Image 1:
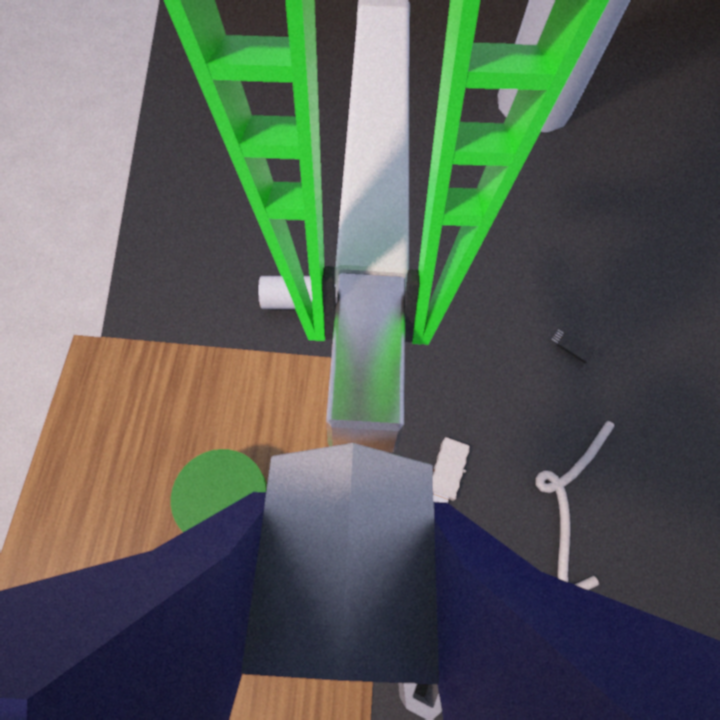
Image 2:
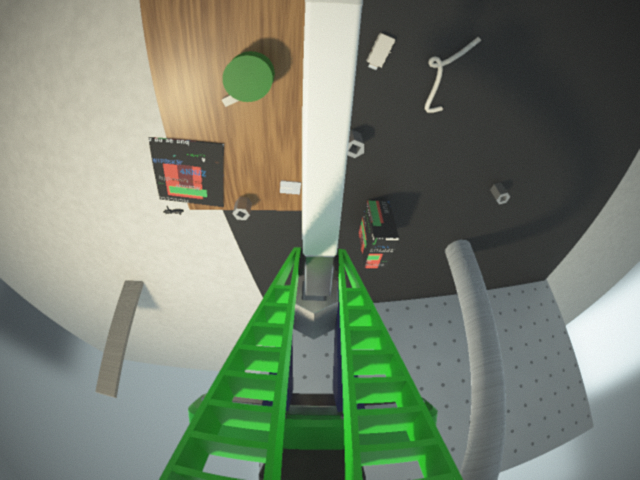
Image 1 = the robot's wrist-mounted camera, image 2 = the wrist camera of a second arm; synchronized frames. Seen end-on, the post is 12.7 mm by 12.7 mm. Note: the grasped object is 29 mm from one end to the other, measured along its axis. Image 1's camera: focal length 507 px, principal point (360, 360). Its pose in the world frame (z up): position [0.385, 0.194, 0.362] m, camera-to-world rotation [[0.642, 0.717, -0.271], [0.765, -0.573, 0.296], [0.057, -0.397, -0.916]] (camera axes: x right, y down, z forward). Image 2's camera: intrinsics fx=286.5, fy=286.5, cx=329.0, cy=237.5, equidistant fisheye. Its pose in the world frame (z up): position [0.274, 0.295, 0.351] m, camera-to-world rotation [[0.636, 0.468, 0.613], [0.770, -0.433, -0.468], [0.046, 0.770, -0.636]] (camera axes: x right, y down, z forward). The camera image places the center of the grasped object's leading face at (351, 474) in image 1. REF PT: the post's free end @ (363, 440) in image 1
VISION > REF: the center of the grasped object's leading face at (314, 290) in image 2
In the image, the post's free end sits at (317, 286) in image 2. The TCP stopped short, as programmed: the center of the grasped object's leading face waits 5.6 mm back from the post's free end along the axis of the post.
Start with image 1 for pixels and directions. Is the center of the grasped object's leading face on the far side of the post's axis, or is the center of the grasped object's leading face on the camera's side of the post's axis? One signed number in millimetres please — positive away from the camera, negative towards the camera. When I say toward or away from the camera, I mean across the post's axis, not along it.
+1
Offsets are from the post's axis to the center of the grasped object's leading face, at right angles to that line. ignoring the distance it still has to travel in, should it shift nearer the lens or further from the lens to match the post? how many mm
nearer the lens, 1 mm
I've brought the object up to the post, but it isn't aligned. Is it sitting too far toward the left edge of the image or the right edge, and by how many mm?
The left edge, 2 mm
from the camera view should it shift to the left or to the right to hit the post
to the right
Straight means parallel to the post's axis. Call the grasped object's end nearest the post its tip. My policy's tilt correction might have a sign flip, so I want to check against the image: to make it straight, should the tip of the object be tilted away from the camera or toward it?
The tip should be tilted toward the camera.
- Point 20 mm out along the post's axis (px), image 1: (358, 565)
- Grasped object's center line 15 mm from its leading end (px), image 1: (346, 570)
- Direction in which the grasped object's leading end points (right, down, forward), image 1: [0.04, -0.85, 0.52]
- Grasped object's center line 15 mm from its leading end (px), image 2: (314, 306)
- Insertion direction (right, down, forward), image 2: [0.06, -0.71, -0.71]
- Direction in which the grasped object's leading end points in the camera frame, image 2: [0.05, -0.74, -0.68]
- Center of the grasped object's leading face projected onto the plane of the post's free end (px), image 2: (314, 284)
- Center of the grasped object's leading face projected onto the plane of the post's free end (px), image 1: (353, 442)
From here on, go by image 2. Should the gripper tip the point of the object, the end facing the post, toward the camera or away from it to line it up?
Toward the camera
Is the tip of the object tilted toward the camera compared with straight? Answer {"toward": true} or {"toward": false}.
{"toward": false}
